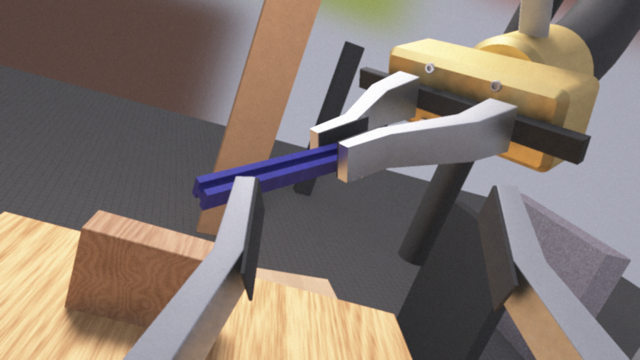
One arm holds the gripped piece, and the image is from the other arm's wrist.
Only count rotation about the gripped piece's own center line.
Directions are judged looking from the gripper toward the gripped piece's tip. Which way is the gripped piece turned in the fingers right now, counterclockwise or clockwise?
Counterclockwise
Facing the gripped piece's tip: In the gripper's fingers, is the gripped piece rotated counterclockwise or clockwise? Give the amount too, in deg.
26 degrees clockwise
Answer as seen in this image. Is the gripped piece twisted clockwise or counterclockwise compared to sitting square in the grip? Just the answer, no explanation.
Clockwise
